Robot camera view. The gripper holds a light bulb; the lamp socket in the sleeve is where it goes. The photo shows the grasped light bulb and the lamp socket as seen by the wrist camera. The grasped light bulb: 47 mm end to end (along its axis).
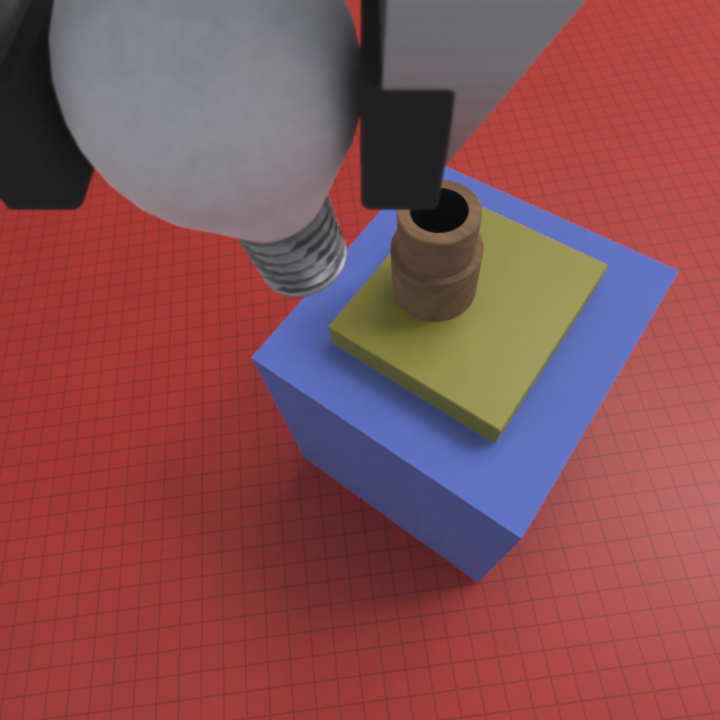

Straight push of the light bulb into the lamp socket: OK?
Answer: No. Tilt the light bulb's rear end 7.4 degrees right, pivoting on its leading end. Shift the light bulb 26.2 mm right and 47.8 mm to the far side. Then slide it straight in.
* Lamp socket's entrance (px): (439, 210)
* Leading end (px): (304, 261)
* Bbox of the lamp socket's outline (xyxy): [409, 188, 468, 233]
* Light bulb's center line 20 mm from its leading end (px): (257, 165)
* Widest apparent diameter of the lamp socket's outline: 59 px
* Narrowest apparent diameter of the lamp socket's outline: 45 px
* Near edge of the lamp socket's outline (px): (441, 233)
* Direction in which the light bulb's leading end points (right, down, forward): [0.21, 0.44, 0.87]
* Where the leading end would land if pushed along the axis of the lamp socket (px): (337, 382)
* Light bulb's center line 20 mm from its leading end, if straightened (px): (278, 161)
